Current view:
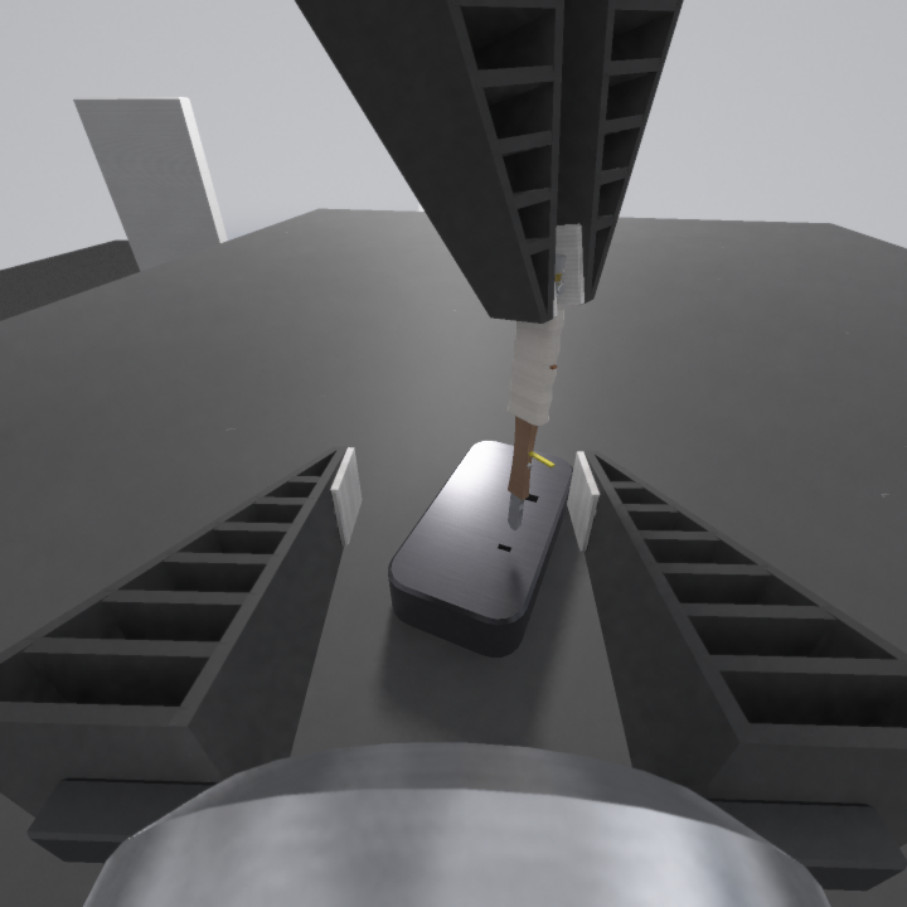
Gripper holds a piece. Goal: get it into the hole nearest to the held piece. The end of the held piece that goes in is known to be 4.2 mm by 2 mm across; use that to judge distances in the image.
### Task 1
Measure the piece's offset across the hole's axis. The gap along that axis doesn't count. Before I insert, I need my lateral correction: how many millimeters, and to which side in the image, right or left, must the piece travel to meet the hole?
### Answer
2 mm, left
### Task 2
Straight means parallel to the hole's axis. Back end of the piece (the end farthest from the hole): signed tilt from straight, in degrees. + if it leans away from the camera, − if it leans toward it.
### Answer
2°
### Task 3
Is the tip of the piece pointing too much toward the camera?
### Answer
Yes
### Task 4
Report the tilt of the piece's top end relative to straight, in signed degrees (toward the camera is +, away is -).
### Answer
-2°
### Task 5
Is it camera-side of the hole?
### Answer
No.
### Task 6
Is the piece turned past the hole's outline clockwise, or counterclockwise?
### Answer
clockwise
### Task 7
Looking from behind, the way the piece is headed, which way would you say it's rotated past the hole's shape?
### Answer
Clockwise.
